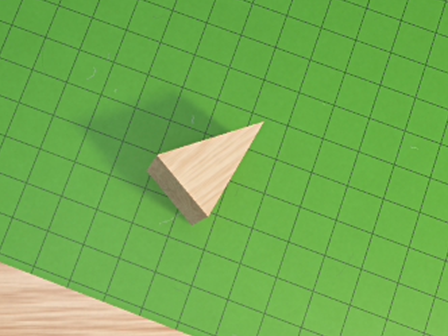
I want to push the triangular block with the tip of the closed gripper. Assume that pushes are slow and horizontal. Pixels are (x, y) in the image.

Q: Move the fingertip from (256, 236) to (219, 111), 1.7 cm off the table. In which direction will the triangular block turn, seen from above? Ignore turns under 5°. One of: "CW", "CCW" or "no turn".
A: CCW
